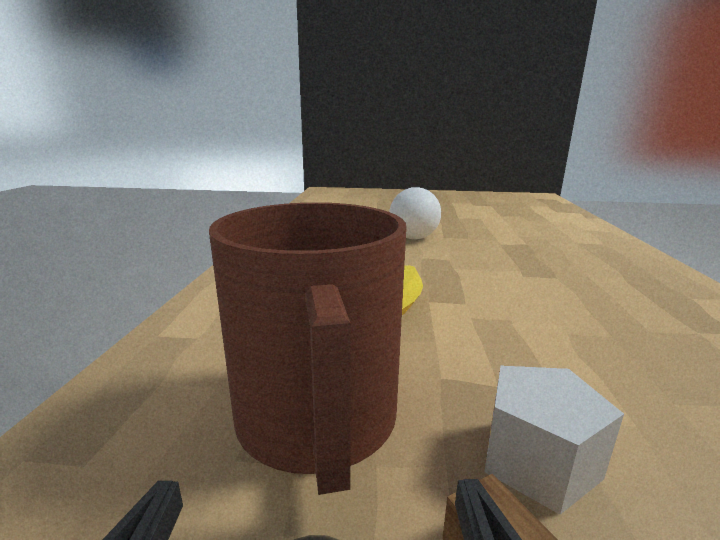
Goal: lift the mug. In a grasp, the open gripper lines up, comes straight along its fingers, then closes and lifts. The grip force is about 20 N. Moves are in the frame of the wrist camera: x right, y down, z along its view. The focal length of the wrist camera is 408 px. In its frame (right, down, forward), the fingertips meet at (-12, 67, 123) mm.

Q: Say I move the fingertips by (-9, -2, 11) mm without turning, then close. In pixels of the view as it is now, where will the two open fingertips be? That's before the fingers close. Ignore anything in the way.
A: (168, 468) and (421, 467)

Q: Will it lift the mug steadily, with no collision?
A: No.

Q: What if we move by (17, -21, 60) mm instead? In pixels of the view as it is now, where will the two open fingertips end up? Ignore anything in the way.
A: (277, 371) and (462, 371)

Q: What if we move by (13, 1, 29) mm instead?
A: (249, 454) and (472, 453)

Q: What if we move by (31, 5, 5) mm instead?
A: (288, 500) and (551, 499)

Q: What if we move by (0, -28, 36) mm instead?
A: (222, 370) and (434, 370)

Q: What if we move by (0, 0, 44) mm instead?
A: (228, 433) and (430, 433)

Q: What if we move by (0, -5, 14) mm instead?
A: (200, 454) and (445, 453)

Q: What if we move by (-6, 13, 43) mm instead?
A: (212, 467) and (415, 466)
